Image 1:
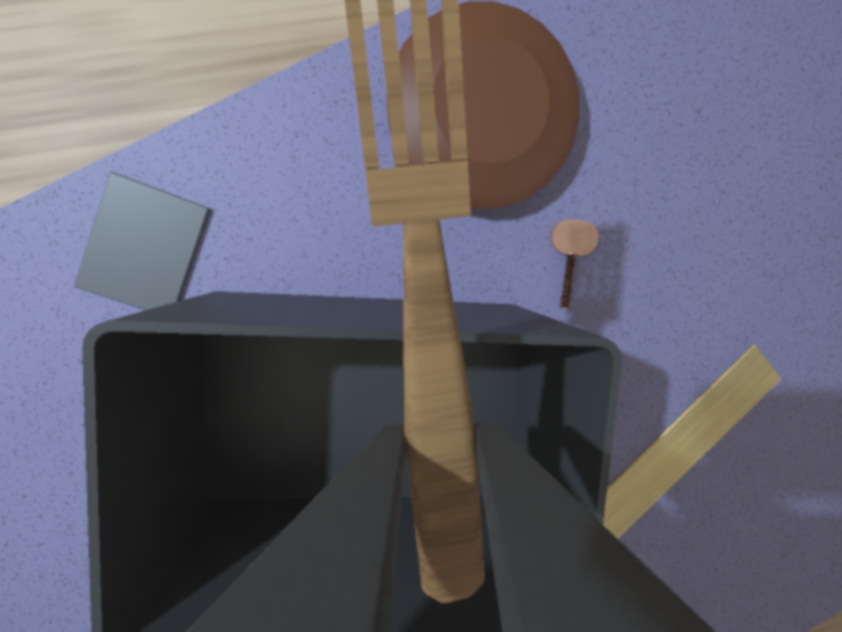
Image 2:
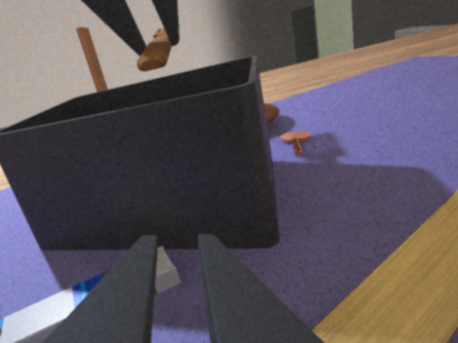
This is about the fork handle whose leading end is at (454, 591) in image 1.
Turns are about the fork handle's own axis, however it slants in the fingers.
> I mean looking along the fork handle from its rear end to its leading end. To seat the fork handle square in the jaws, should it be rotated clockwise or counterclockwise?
clockwise
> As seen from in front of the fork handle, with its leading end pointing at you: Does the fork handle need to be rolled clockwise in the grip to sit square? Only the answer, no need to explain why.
no
